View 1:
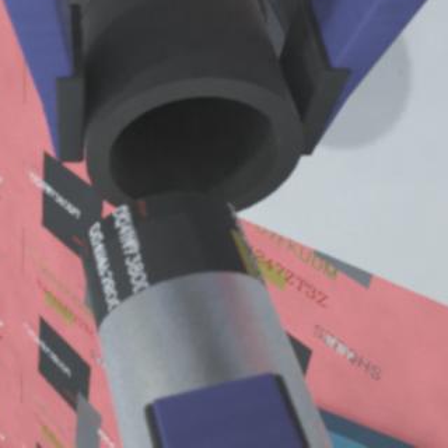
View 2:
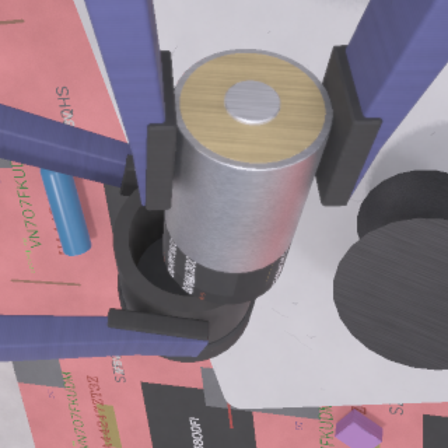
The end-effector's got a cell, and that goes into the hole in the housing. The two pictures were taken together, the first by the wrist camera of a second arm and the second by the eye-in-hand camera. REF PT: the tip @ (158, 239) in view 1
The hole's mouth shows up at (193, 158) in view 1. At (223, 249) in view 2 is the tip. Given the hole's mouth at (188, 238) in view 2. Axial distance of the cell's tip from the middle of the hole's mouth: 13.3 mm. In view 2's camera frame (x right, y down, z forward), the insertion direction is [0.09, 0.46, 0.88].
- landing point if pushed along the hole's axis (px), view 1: (151, 189)

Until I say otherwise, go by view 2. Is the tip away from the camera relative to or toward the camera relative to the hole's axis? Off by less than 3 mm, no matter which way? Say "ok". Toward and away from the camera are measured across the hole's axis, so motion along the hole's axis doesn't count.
toward
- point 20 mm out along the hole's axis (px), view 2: (189, 210)

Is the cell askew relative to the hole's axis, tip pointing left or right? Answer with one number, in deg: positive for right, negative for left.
-1.7
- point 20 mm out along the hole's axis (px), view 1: (209, 237)
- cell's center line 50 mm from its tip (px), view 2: (245, 137)
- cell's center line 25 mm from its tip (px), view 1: (195, 354)
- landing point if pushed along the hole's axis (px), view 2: (220, 266)

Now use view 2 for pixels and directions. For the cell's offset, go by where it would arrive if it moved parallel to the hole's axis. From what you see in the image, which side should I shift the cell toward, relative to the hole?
The left

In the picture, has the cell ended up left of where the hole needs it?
No

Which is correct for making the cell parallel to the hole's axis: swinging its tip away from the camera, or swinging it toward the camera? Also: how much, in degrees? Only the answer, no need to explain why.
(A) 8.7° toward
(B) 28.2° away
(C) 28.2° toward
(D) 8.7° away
D

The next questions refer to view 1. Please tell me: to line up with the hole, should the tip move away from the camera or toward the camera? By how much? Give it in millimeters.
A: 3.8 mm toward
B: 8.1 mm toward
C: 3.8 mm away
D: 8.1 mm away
B

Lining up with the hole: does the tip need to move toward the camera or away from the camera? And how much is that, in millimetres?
toward, 8.1 mm

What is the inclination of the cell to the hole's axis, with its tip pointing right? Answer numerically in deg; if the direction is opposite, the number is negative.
-8.1

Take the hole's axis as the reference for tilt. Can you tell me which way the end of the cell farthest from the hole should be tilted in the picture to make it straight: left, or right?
Left
